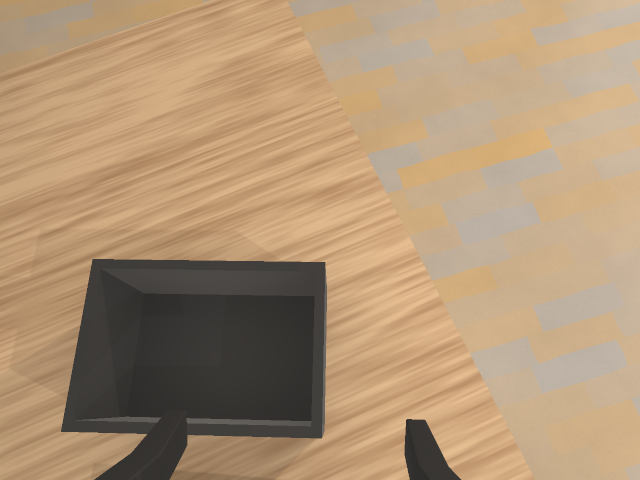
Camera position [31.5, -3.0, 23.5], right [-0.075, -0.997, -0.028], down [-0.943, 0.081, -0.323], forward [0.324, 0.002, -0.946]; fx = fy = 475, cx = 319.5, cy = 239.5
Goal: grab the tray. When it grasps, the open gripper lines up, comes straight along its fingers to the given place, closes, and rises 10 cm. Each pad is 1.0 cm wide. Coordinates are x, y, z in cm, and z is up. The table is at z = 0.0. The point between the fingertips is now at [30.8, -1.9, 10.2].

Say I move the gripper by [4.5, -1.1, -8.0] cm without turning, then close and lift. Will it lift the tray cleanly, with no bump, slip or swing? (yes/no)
yes

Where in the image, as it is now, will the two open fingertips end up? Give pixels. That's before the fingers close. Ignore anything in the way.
[264, 310] and [391, 314]

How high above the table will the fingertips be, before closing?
2.2 cm
